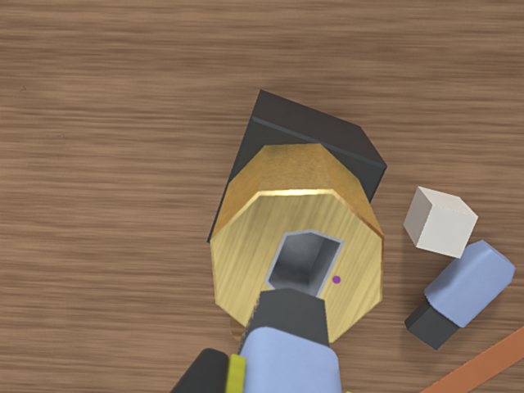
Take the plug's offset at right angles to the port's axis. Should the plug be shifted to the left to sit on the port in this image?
No
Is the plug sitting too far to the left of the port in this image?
Yes
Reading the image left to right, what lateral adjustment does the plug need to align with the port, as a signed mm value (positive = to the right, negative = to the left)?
+5.2 mm
